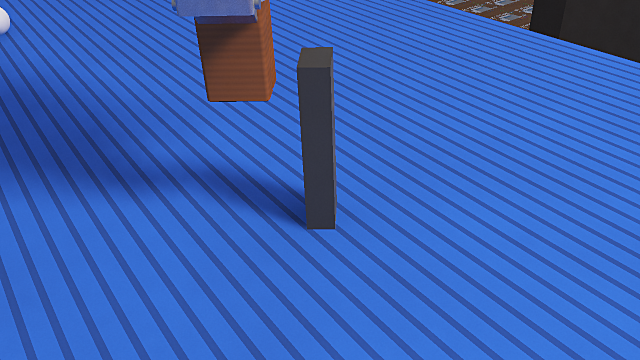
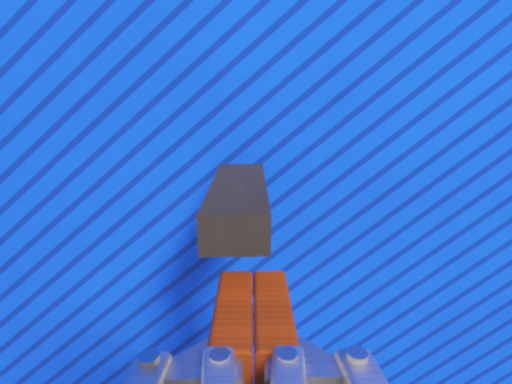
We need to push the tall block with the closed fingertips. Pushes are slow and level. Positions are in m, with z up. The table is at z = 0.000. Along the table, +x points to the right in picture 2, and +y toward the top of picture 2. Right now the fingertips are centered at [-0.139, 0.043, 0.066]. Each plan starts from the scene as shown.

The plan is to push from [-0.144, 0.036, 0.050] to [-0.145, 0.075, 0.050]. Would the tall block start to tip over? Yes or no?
Yes

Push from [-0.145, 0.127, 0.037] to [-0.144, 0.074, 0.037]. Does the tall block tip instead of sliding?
Yes
